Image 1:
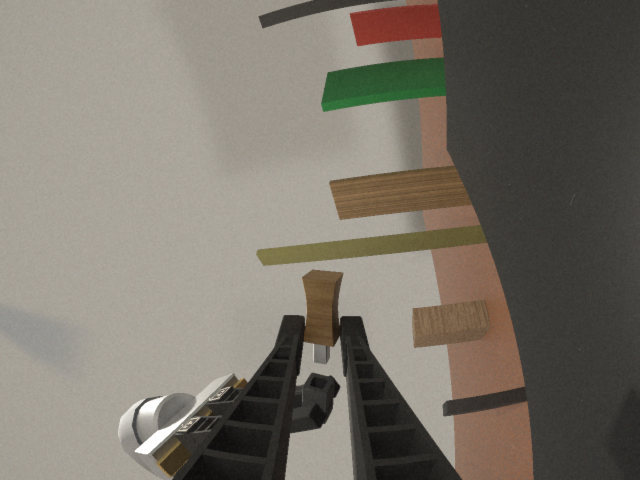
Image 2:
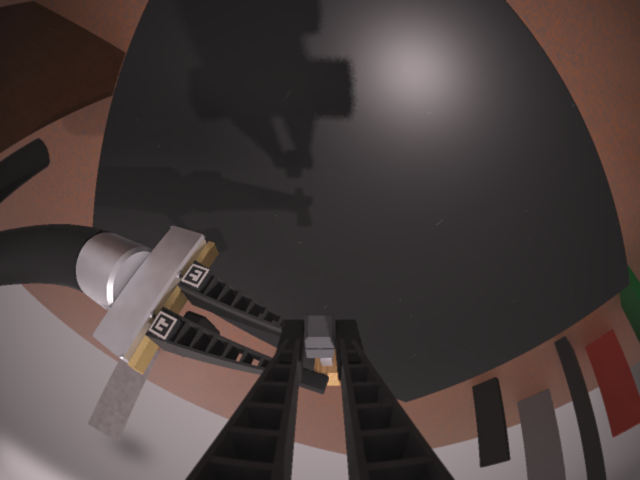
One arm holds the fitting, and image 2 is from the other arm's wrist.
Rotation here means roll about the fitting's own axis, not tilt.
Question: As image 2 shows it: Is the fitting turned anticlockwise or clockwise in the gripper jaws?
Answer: Anticlockwise

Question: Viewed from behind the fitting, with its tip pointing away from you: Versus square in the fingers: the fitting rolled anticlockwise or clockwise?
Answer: Clockwise

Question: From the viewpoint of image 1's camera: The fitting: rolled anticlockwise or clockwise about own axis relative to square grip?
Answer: Clockwise
